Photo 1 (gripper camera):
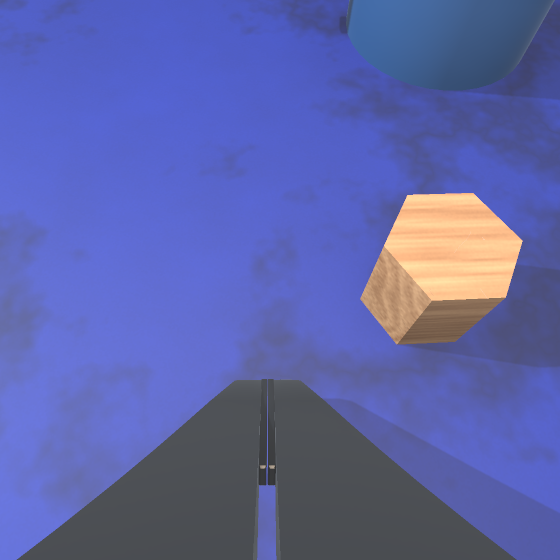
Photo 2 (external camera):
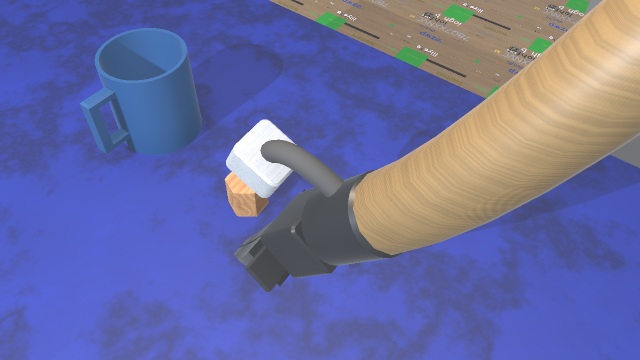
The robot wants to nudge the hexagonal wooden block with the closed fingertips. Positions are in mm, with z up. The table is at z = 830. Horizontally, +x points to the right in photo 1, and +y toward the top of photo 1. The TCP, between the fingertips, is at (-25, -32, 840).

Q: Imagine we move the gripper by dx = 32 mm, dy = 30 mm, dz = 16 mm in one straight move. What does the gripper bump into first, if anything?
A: The hexagonal wooden block

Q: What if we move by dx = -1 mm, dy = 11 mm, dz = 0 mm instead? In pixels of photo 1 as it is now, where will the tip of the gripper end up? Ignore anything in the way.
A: (265, 346)

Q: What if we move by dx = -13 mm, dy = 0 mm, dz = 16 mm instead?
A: (213, 368)

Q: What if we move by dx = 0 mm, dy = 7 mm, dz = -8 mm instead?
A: (267, 368)
